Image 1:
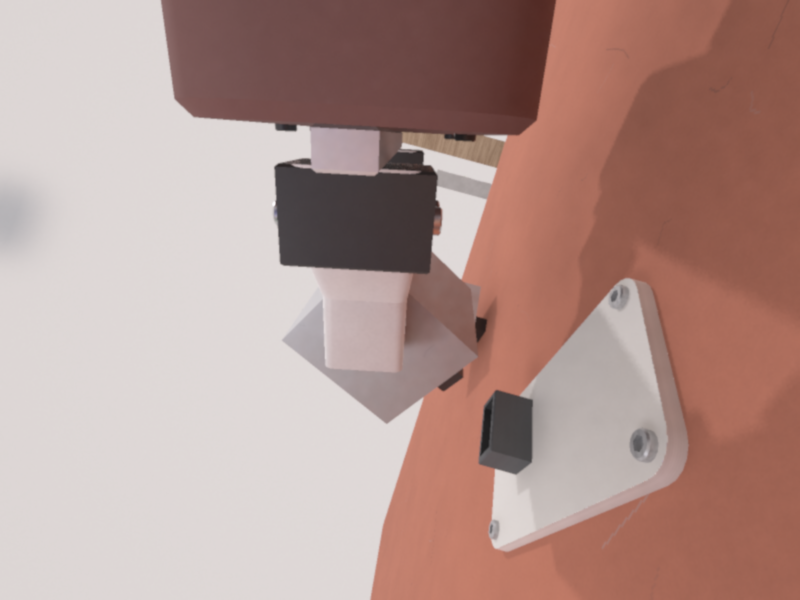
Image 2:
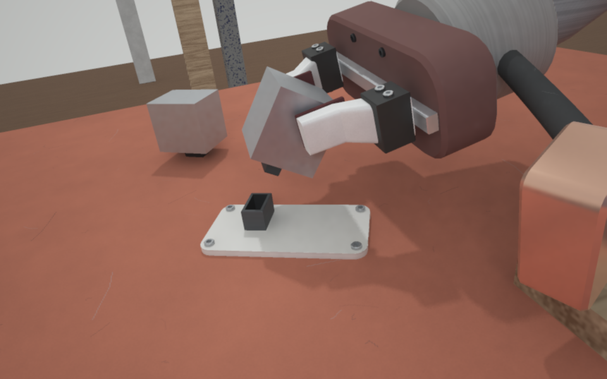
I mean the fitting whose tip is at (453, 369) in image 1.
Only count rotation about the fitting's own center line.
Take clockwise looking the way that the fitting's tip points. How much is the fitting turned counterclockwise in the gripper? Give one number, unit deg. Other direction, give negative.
-7
